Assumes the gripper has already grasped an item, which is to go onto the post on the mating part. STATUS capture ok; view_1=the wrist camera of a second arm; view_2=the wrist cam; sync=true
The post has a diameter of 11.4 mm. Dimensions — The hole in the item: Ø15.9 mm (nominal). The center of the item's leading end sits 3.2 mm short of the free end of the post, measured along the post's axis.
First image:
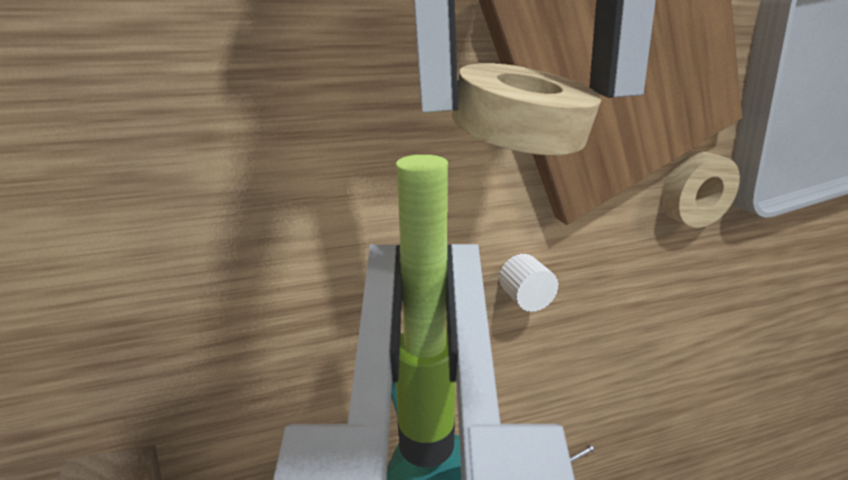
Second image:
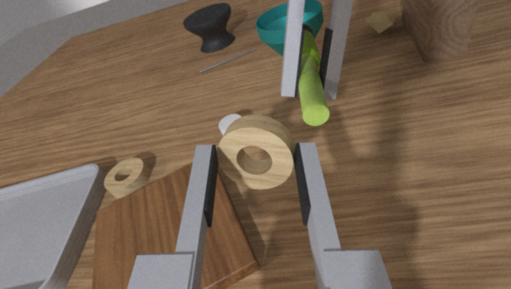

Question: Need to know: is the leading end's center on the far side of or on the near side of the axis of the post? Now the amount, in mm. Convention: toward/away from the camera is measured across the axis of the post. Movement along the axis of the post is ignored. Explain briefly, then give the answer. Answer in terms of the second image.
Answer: The second image: leading end at (258, 146), post at (316, 115)
The first image: leading end at (518, 127), post at (422, 162)
Let g be the gap along the axis, d the offset away from the second image's camera, and s the offset to the right in the second image
s ≈ -26.3 mm
In the second image it looks 8.4 mm out along the axis: 0.59 g + 0.79 d + 0.14 s = 8.4
In the first image it looks 8.3 mm out along the axis: 0.95 g + 0.31 d - 0.05 s = 8.3
Solving: g = 3.1 mm, d = 13.0 mm
Answer: far side, 13.0 mm
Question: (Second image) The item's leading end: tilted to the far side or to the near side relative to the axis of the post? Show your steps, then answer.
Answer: Leading end at (258, 146)
10 mm back along its center line: (254, 159)
If it were straight, that would be at (258, 161)
The difference has a component of 1.9 px to the near side
At about 1.65 px/mm, that's 1.9 / 1.65 = 1.2 mm
Its rear end leans asin(1.2 / 10) = 7° that way, so its leading end points to the far side
Answer: far side
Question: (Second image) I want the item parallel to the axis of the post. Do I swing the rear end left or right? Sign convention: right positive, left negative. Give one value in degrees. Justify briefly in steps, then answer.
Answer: Leading end at (258, 146)
10 mm back along its center line: (254, 159)
If it were straight, that would be at (258, 161)
The difference has a component of 3.2 px left
At about 2.27 px/mm, that's 3.2 / 2.27 = 1.4 mm
Its rear end leans asin(1.4 / 10) = 8° that way, so its leading end points right
Answer: 8
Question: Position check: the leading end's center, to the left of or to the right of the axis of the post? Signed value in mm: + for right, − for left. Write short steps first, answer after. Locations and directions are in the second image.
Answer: Leading end at (258, 146), post at (316, 115)
Gap along the axis ≈ 3.2 mm
Pushed straight on, it lands at (259, 141)
Its miss has a component of 58.4 px left
Scale that way ≈ 2.22 px/mm
Offset = 58.4 / 2.22 = 26.3 mm
Answer: -26.3
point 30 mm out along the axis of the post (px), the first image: (419, 12)
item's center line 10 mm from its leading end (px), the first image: (528, 87)
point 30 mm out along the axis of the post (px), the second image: (326, 164)
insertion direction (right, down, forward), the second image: [0.04, -0.66, 0.75]
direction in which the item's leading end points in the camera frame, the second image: [0.20, -0.57, 0.80]
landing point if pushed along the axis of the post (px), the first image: (517, 140)
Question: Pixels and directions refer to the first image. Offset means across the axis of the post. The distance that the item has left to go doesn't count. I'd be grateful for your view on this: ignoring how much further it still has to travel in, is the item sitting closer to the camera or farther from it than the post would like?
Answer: farther
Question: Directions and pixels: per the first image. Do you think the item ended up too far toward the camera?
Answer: No
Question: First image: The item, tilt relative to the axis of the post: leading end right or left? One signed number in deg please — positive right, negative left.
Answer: -10
